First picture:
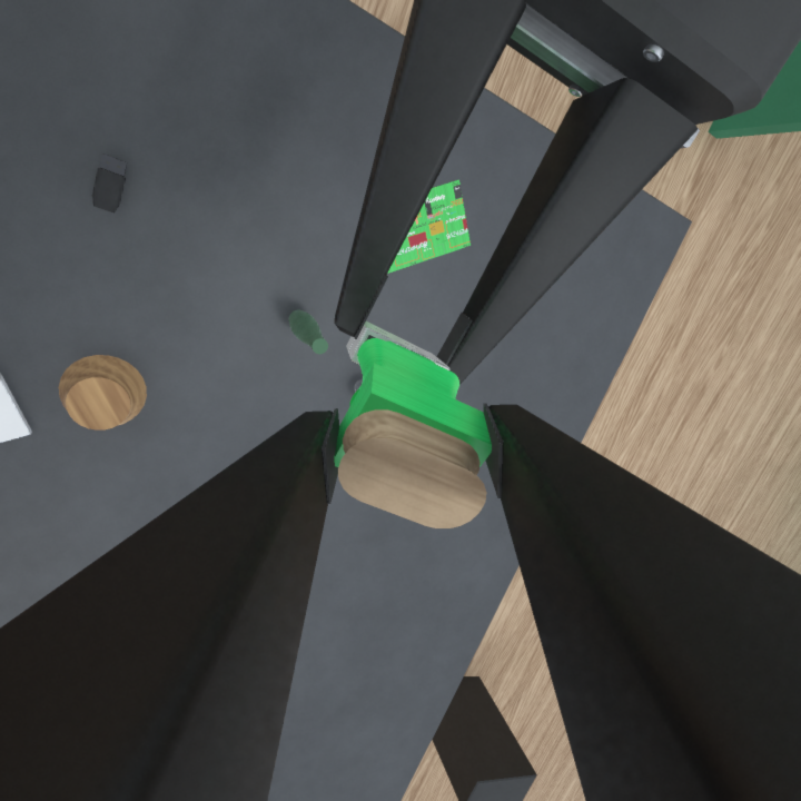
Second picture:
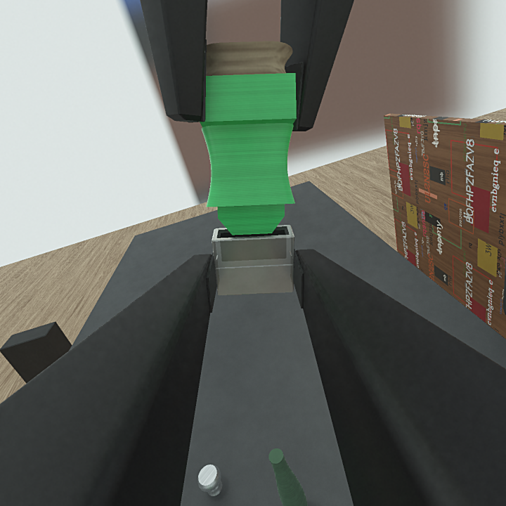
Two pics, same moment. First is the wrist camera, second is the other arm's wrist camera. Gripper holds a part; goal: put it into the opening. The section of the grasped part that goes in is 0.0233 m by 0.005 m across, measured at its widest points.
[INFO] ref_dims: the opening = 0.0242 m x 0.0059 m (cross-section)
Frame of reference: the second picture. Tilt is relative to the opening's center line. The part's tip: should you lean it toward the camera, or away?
away

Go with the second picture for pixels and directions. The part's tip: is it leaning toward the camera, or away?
toward

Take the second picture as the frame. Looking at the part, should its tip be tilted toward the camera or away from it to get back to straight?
away

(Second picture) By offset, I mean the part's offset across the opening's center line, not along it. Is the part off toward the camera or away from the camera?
toward the camera

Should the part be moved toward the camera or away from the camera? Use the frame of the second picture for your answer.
away from the camera
